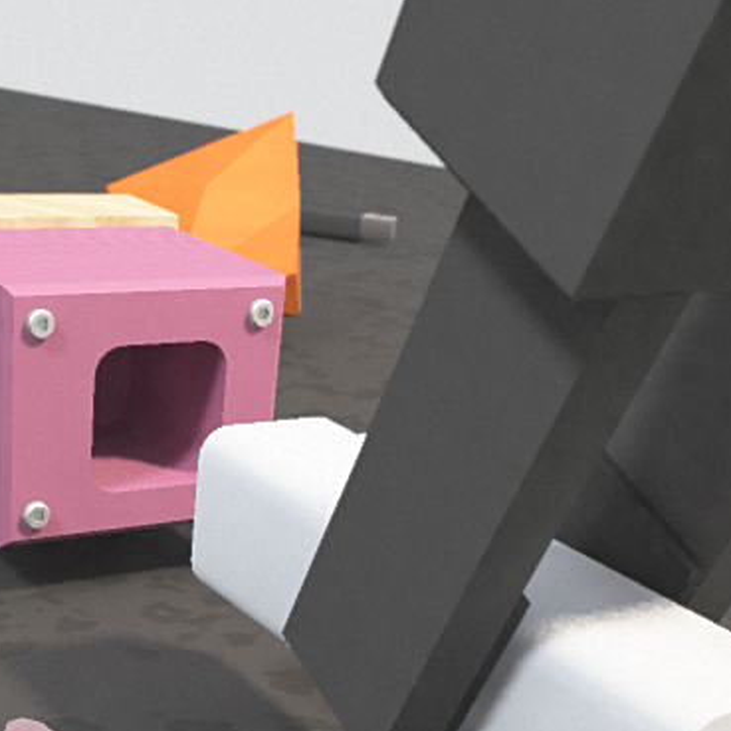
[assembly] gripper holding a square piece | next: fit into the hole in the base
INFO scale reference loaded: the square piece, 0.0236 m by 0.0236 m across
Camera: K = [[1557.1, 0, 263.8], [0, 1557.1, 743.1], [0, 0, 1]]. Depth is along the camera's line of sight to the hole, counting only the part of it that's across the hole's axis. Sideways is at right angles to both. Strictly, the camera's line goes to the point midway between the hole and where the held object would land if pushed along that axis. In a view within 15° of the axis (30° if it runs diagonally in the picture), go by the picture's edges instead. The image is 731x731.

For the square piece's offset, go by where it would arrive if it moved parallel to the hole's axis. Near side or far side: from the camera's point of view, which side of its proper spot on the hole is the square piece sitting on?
Near side
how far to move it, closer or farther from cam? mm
farther, 3 mm
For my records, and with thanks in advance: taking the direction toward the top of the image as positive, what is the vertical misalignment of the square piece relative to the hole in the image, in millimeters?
-2 mm
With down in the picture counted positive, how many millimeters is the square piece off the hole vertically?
2 mm
